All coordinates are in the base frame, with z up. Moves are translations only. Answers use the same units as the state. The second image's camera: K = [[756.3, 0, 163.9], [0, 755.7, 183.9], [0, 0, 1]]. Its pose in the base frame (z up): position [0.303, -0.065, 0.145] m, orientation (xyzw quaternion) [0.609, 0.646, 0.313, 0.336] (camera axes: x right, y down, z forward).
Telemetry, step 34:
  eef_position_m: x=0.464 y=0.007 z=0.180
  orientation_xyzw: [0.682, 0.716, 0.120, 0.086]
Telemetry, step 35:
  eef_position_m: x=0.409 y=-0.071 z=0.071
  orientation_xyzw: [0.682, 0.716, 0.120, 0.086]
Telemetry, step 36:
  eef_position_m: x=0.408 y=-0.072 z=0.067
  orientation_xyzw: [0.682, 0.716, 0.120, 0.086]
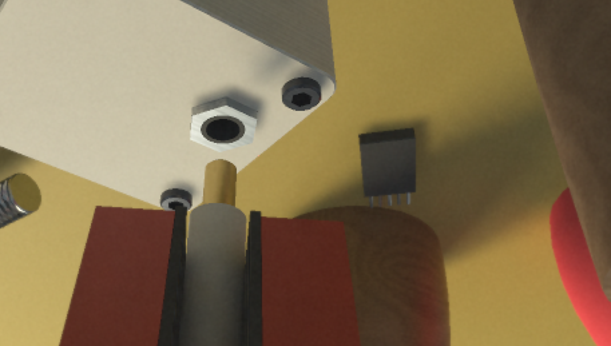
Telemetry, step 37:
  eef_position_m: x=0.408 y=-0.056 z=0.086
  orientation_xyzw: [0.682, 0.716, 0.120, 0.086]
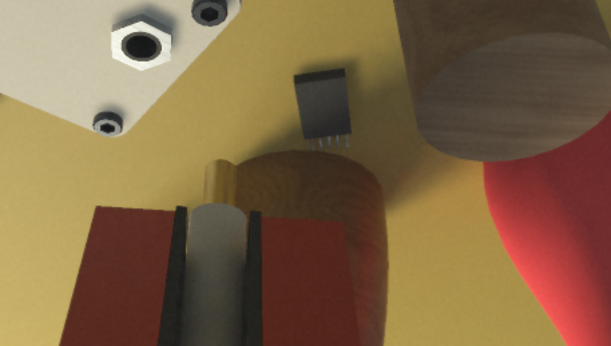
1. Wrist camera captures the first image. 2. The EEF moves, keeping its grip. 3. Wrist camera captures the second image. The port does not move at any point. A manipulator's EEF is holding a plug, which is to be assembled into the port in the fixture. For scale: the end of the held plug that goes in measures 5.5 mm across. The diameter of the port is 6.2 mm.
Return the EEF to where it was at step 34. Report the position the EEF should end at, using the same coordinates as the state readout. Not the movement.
x=0.464 y=0.007 z=0.180
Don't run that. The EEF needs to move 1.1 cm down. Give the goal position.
x=0.408 y=-0.056 z=0.075
